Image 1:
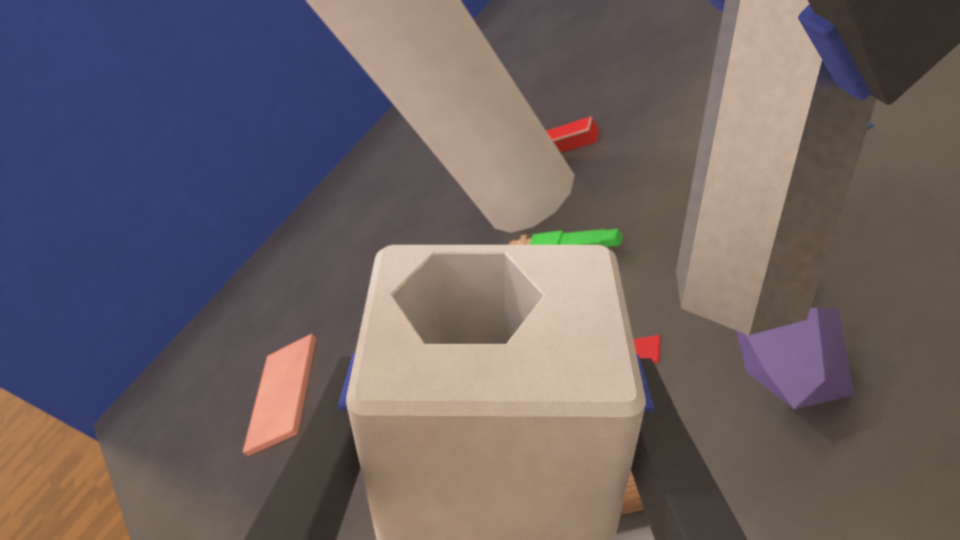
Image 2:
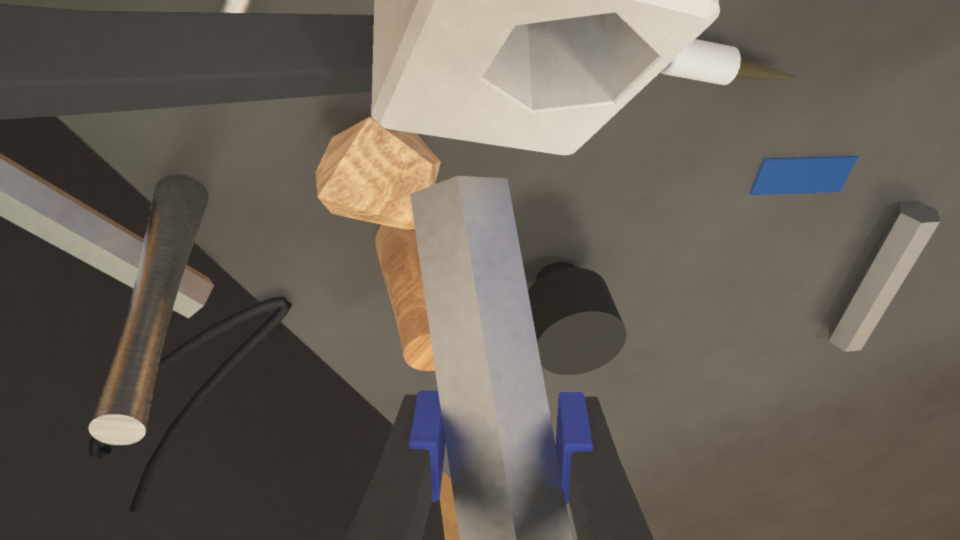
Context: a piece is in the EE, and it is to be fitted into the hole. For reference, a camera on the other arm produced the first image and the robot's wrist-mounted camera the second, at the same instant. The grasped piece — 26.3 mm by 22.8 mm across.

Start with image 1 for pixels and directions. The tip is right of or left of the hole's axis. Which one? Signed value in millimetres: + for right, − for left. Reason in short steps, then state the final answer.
Tip at [738, 294], hole at [467, 294]
Gap along the axis ≈ 2.1 mm
Pushed straight in, it lands at [735, 302]
Its miss has a component of 266.5 px right
Scale that way ≈ 5.08 px/mm
Offset = 266.5 / 5.08 = 52.5 mm
Answer: 52.5
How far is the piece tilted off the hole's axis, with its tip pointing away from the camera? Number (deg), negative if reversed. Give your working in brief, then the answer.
If it were straight, the piece would be seen about 50° from end-on
It's seen about 58° from end-on
Its tail end leans 58 - 50 = 8° away from the camera, so its tip points toward the camera
Answer: -8
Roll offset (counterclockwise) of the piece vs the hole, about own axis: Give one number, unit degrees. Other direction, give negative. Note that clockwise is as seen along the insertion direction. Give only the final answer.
22
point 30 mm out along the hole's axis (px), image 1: [463, 167]
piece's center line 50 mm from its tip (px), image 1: [801, 32]
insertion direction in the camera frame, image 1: [0.01, 0.76, 0.65]
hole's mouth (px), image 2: [569, 68]
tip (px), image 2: [460, 195]
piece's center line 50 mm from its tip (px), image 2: [494, 405]
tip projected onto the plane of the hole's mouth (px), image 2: [459, 187]
